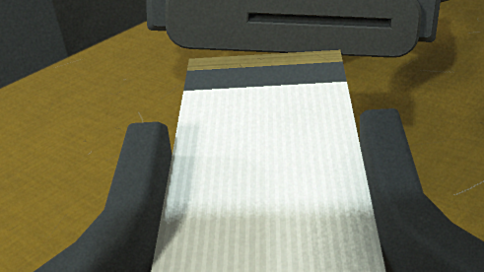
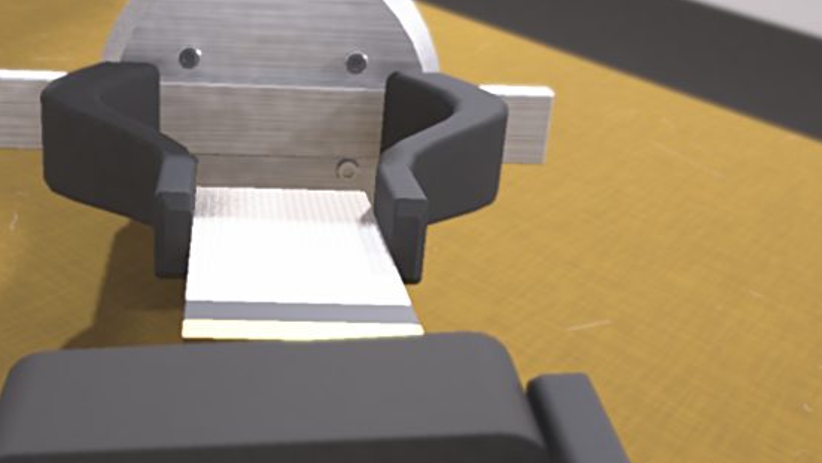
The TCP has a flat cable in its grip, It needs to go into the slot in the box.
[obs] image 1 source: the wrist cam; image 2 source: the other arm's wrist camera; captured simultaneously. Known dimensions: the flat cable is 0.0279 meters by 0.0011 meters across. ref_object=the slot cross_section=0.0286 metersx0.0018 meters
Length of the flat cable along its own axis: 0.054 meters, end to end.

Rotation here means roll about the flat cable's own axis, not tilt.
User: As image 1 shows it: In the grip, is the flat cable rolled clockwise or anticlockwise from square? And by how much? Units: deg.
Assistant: 0°
